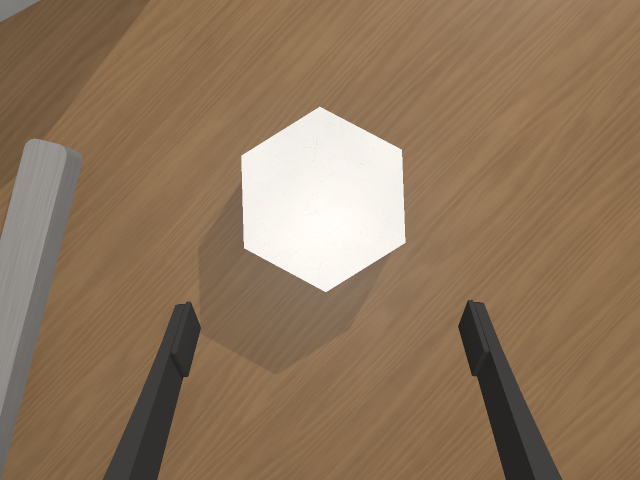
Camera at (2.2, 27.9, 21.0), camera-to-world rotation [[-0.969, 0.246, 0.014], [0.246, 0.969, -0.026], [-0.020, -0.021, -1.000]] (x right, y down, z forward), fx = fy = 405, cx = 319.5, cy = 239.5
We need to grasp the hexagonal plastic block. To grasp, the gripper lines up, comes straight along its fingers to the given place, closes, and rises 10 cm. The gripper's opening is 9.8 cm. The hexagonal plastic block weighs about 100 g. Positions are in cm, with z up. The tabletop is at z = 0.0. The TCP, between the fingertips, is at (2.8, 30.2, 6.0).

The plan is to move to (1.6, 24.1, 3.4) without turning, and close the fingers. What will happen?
The fingers miss it, and close on air.
